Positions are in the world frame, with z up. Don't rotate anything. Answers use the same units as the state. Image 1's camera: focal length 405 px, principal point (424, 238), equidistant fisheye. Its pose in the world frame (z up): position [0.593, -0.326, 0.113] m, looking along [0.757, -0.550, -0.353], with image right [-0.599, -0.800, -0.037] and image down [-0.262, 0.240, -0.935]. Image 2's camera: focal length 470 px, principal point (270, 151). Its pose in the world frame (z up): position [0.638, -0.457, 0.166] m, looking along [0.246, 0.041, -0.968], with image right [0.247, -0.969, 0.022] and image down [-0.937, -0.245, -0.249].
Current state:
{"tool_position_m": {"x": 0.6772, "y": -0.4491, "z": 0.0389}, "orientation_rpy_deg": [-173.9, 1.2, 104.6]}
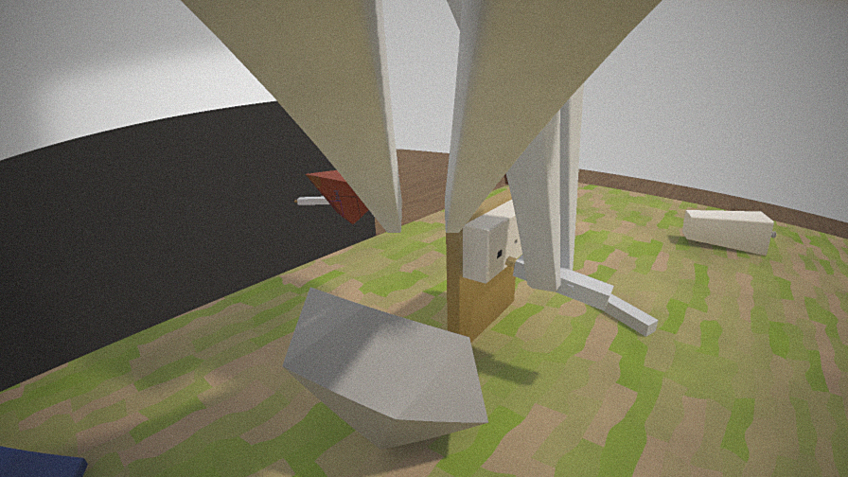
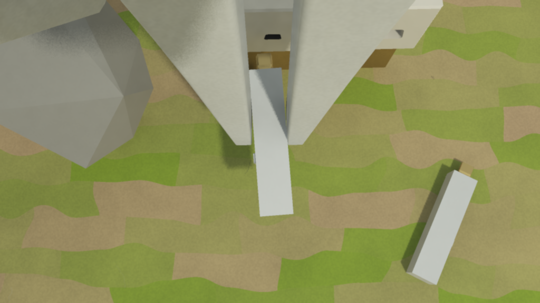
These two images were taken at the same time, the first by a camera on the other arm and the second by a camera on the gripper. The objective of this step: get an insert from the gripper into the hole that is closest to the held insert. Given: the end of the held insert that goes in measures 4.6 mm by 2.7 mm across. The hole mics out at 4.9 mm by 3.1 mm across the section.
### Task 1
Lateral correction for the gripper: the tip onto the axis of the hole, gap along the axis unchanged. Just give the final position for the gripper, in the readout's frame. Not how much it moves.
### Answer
{"x": 0.6780, "y": -0.4517, "z": 0.0396}
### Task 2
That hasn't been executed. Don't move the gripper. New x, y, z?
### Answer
{"x": 0.6772, "y": -0.4491, "z": 0.0389}
